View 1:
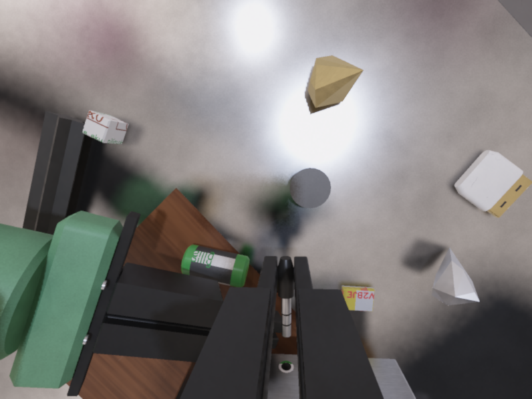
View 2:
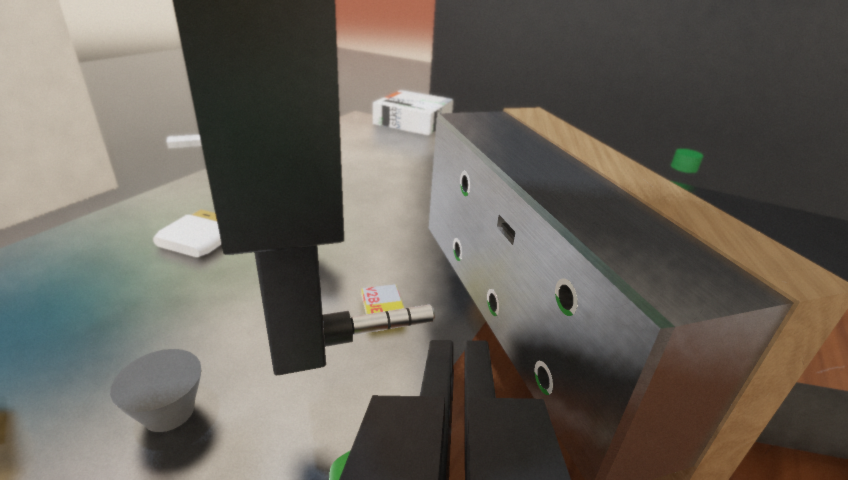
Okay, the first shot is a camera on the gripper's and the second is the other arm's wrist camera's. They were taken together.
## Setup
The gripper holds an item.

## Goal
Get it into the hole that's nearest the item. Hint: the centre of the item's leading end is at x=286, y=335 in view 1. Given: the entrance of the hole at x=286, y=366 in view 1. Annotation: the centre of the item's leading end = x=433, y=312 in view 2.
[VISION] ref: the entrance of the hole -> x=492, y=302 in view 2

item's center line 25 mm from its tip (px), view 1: x=286, y=301
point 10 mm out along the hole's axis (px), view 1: x=286, y=353
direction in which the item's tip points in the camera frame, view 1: [0.02, 0.99, 0.16]
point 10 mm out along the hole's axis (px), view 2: x=468, y=306
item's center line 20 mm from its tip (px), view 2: x=378, y=321
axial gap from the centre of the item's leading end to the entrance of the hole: 23.6 mm
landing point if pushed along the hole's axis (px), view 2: x=492, y=303
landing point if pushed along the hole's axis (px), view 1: x=286, y=365
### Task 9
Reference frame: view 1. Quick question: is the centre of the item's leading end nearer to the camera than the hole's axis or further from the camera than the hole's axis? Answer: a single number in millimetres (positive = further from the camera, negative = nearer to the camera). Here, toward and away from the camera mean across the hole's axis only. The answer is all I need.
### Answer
+0.6
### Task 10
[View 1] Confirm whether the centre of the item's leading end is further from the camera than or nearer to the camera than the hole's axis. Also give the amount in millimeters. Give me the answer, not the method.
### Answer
0.6 mm further
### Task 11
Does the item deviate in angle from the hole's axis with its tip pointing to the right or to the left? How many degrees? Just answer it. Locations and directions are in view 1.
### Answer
0 degrees
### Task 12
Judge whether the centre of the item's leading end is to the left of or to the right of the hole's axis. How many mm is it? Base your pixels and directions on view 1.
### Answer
0.3 mm right
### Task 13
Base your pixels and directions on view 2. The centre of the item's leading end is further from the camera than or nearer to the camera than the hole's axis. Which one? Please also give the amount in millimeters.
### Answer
0.7 mm further
